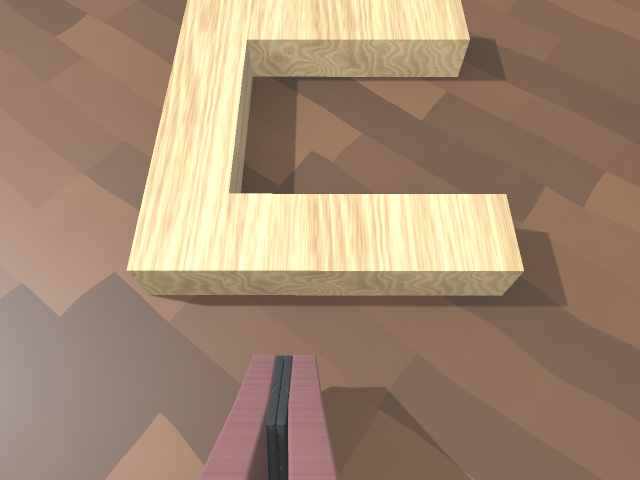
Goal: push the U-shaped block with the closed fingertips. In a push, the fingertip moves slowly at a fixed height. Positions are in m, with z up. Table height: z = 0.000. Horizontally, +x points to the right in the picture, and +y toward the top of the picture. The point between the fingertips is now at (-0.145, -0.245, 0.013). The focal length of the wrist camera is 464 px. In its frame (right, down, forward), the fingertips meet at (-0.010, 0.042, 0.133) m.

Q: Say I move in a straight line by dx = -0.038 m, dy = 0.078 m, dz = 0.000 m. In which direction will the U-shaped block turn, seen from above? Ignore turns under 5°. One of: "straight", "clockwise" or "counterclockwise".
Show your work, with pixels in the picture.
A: The push goes from (285, 384) to (191, 167).
In the picture, it goes mostly up.
The center of mass is at (295, 126). Projected to the push's height, it's at (295, 120).
The push's line passes left of the center of mass.
Pushing up, left of the center of mass, turns it clockwise.
Answer: clockwise
